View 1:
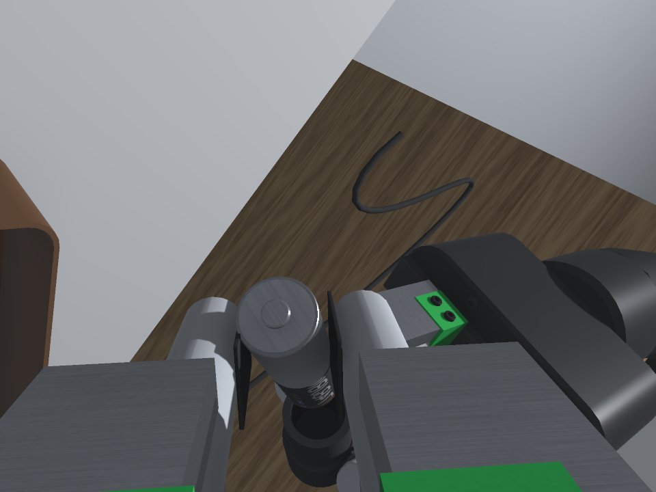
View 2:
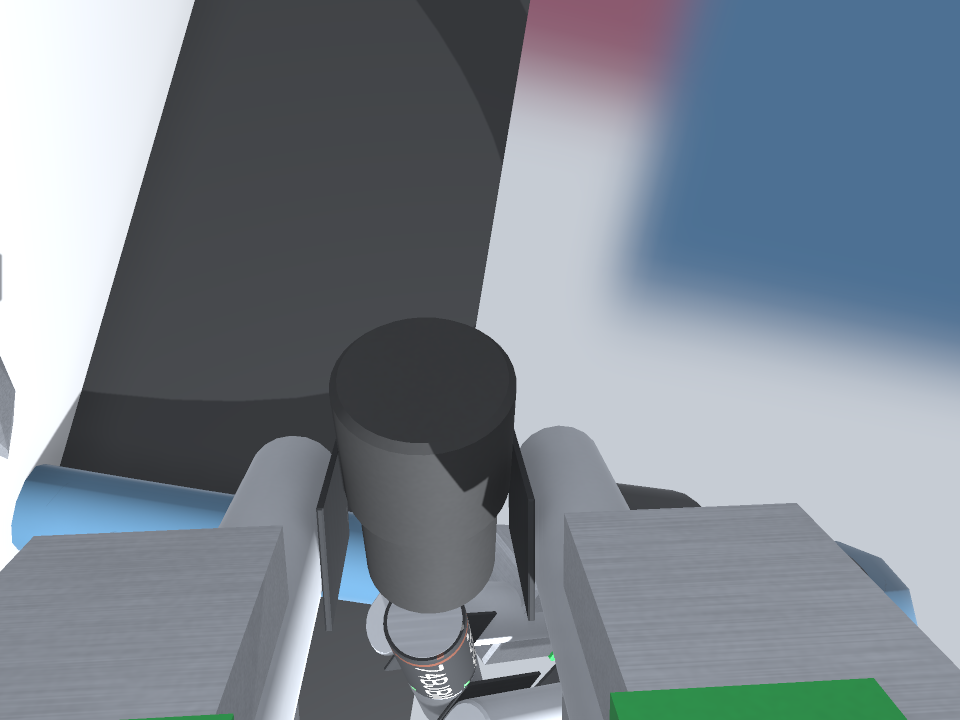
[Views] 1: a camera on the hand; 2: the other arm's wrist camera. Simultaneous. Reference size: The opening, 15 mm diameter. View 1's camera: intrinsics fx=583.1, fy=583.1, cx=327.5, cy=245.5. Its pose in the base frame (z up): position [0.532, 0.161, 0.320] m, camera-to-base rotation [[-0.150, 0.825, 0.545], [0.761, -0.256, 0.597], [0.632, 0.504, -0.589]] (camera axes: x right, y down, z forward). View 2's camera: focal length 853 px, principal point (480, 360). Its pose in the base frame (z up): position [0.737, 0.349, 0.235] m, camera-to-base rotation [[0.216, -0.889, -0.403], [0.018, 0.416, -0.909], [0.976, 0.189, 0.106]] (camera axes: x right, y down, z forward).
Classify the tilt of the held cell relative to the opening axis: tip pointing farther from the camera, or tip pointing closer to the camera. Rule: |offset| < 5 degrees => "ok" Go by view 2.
Closer

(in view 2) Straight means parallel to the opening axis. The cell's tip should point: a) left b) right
b

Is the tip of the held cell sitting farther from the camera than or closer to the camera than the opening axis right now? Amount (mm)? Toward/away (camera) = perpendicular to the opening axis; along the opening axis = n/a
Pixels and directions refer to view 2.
Farther, 0.2 mm
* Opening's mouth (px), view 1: (317, 411)
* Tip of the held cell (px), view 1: (311, 379)
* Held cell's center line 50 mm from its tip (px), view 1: (276, 315)
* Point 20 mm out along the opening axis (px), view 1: (315, 384)
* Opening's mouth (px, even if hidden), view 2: (431, 554)
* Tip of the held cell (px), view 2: (424, 619)
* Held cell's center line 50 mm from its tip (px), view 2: (452, 694)
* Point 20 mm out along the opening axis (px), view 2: (434, 618)
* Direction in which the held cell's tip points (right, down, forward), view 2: [-0.07, -0.58, -0.82]
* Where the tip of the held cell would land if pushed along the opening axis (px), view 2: (420, 554)
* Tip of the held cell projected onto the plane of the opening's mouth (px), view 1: (314, 407)
